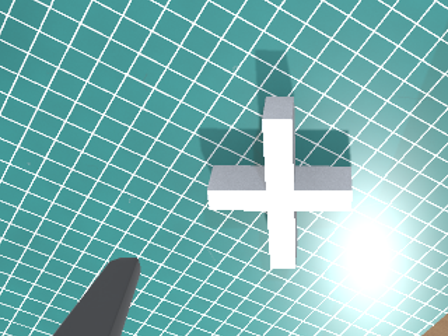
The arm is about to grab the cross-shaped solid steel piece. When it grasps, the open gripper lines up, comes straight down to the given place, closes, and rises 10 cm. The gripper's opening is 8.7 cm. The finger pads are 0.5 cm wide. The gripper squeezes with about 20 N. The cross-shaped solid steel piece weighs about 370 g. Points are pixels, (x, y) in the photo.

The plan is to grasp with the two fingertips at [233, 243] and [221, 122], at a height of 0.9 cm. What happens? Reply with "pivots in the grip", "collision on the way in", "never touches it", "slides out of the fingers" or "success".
success
